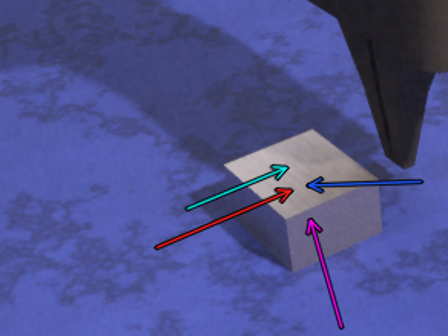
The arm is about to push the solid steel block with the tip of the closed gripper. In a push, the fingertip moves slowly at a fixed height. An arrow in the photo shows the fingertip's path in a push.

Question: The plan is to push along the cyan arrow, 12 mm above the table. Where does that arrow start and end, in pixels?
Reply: From (187, 208) to (286, 167)

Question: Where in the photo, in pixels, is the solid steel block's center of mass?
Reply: (303, 198)

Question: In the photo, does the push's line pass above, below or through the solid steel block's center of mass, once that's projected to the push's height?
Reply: Above it

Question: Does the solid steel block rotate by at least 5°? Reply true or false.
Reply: true
